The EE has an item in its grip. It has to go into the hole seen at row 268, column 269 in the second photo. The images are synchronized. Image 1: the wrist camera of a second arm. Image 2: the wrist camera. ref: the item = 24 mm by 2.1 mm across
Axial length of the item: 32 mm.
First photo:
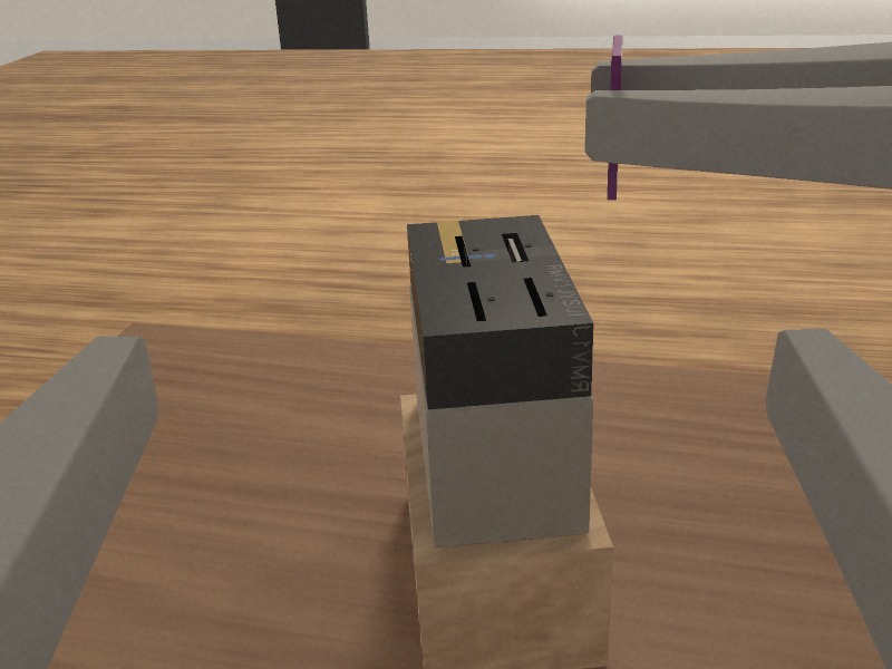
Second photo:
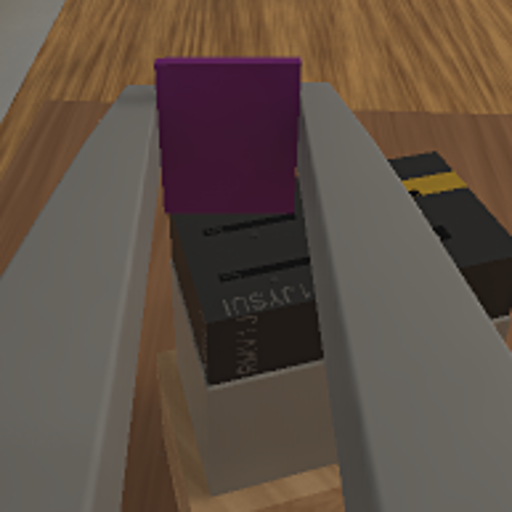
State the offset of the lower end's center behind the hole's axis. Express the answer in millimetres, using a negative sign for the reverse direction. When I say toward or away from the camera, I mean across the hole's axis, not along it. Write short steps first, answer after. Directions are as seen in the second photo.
The second photo: lower end at (229, 210), hole at (269, 268)
The first photo: lower end at (612, 183), hole at (534, 296)
Let g be the gap along the axis, d the offset away from the second photo's camera, and s the offset to the right in the second photo
s ≈ -8.5 mm
In the second photo it looks 10.1 mm out along the axis: 0.7 g + 0.71 d + 0.02 s = 10.1
In the first photo it looks 18.4 mm across the axis (right is positive): -0.99 d + 0.13 s = 18.4
Solving: g = 34.7 mm, d = -19.7 mm
Answer: -19.7
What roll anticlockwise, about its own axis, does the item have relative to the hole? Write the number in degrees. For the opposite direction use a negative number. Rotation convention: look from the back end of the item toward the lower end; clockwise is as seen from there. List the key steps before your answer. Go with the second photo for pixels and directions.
Across its lower end, its midline runs from (164, 210) to (293, 209)
Matched to the hole, that would run from (165, 221) to (290, 199)
So it's rolled about 15° clockwise
Answer: -15
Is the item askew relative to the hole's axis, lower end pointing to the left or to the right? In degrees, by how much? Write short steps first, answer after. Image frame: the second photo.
Lower end at (229, 210)
30 mm back along its center line: (227, 70)
If it were straight, that would be at (227, 70)
The difference has a component of 0.1 px to the right
At about 6.06 px/mm, that's 0.1 / 6.06 = 0.0 mm
Its back end leans asin(0.0 / 30) = 0° that way
Answer: 0°
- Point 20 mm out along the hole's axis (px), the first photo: (534, 225)
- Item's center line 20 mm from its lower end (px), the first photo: (615, 99)
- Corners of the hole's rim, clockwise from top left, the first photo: (522, 278), (531, 277), (547, 316), (538, 316)
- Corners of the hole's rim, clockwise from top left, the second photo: (217, 275), (316, 254), (319, 262), (220, 282)
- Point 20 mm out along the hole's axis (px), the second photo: (271, 202)
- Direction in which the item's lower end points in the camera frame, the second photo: [0.01, 0.86, 0.51]
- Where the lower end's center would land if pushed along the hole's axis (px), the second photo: (230, 336)
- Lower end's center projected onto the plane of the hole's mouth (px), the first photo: (607, 314)
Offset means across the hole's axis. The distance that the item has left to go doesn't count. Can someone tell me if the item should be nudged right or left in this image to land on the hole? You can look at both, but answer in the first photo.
It should be nudged left.
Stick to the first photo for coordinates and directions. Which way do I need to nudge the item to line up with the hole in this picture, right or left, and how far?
Left, 18.8 mm
